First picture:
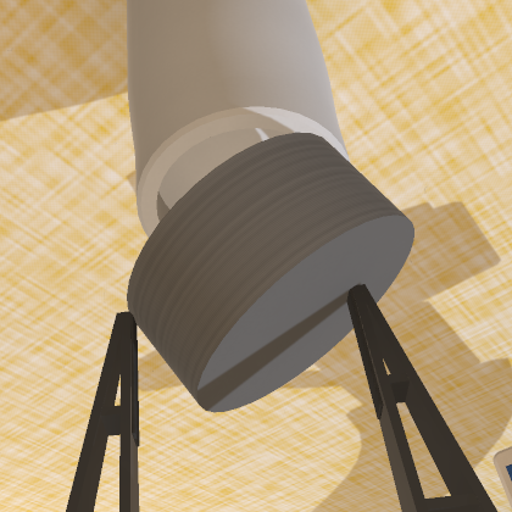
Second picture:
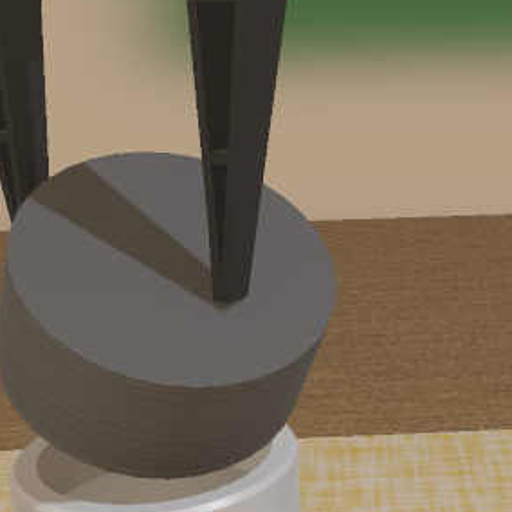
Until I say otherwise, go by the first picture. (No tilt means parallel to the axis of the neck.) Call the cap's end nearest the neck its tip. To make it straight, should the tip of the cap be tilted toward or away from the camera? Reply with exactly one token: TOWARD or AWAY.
AWAY
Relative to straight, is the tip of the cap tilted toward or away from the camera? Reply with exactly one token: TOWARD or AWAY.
TOWARD
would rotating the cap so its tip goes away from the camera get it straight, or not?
yes
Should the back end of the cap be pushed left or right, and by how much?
Left, 30°
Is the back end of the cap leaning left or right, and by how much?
Right, 30°
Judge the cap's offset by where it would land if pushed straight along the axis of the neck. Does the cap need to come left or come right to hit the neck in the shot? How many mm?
Right, 3.8 mm
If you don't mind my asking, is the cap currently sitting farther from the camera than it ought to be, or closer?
closer
